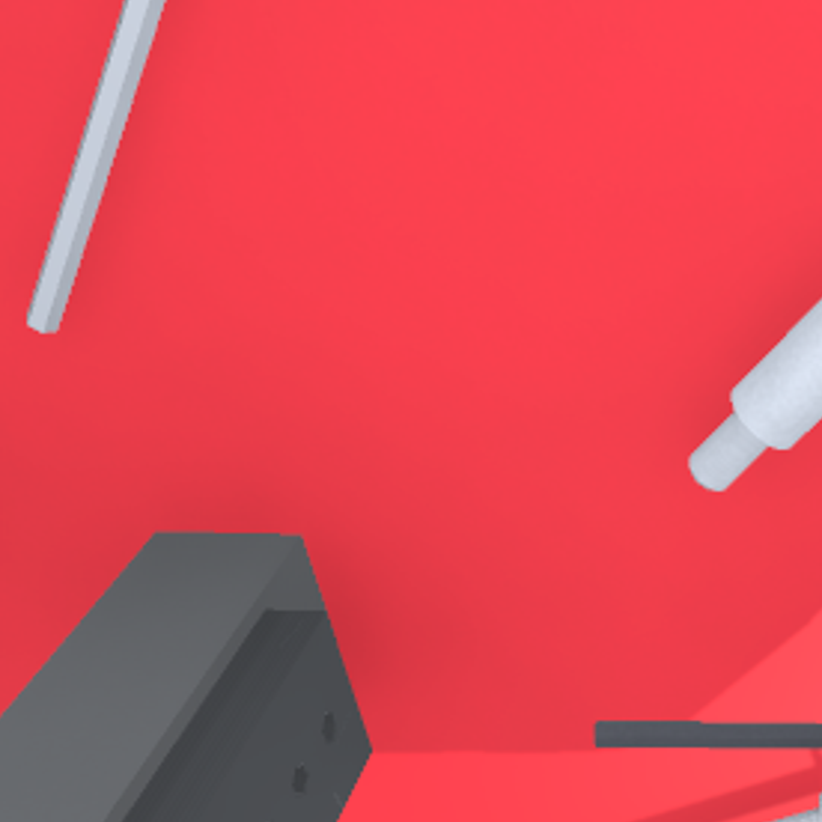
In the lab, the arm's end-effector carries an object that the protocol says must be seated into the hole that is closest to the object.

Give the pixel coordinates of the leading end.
[595, 733]
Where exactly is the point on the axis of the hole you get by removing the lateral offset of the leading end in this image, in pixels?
[600, 734]
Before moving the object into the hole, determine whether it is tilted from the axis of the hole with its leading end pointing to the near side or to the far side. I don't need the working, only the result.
near side
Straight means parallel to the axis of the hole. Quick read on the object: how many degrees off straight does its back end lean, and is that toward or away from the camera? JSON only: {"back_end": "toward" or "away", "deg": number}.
{"back_end": "away", "deg": 5.6}
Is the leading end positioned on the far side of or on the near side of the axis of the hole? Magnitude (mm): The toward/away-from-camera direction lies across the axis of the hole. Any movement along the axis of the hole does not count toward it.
near side, 2.2 mm
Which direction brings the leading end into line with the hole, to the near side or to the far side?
far side
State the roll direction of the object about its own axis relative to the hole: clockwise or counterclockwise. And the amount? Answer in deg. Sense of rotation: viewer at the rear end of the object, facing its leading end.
Hard to tell from this view: somewhere between 36.0° clockwise and 13.0° counterclockwise. I'd look again from closer, or from another side.
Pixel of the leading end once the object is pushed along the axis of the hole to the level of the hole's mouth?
[321, 726]
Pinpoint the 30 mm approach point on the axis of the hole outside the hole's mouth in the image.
[576, 733]
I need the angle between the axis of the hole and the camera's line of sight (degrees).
65.6°
